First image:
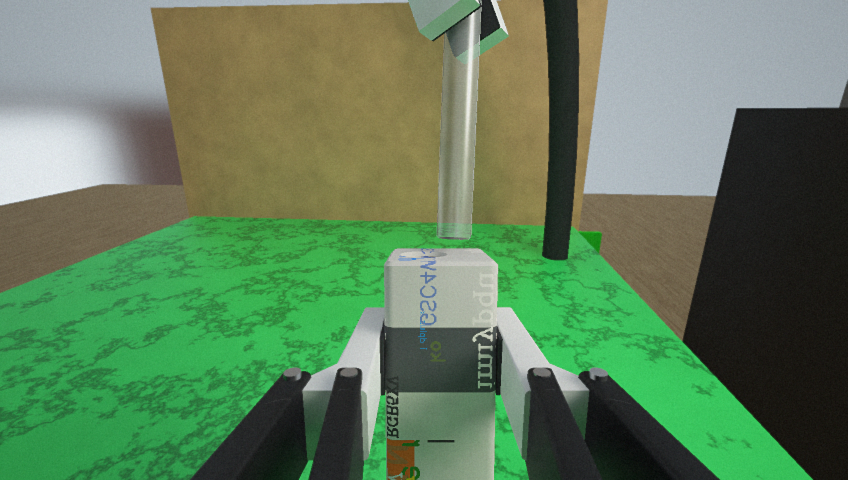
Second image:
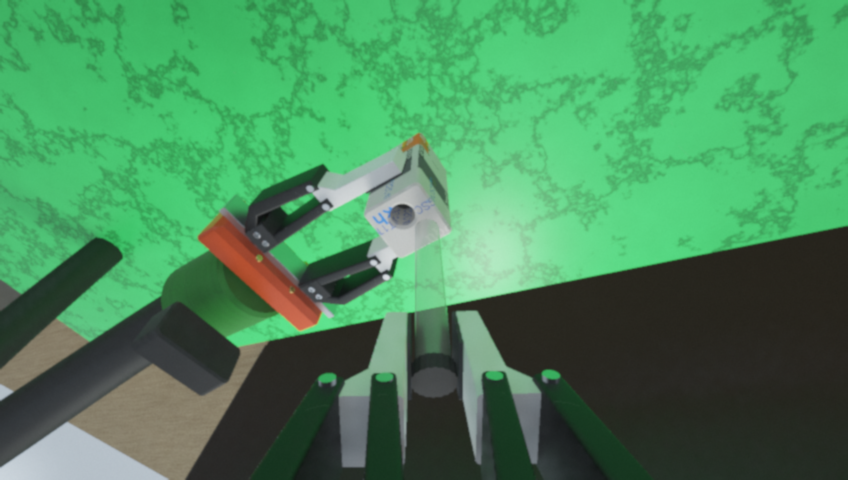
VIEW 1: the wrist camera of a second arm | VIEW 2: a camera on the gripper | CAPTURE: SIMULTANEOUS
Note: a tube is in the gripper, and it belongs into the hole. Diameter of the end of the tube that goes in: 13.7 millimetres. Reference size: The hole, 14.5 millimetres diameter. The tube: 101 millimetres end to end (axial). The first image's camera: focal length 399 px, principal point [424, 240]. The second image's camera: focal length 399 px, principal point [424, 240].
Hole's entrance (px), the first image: [423, 254]
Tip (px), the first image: [453, 238]
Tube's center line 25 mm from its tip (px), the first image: [456, 174]
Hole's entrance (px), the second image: [402, 216]
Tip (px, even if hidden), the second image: [426, 228]
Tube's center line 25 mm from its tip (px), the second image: [428, 255]
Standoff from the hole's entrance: 5.1 mm
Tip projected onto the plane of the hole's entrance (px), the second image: [427, 224]
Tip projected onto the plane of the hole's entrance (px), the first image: [453, 251]
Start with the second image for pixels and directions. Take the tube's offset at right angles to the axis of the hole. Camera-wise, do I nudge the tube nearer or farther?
nearer
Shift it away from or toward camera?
Toward
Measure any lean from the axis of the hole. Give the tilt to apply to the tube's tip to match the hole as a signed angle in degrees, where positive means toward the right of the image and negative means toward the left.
+2°
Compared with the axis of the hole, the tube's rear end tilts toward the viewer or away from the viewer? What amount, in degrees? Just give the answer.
1° away
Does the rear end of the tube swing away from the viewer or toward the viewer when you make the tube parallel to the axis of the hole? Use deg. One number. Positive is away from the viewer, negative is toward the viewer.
-1
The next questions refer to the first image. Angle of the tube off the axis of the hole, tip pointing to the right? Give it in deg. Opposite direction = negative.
-2
